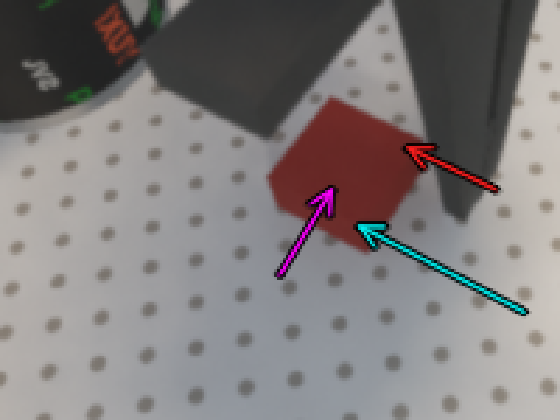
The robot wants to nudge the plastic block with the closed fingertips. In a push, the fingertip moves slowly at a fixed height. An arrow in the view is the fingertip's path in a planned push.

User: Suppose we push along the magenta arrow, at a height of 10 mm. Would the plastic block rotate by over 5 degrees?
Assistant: No
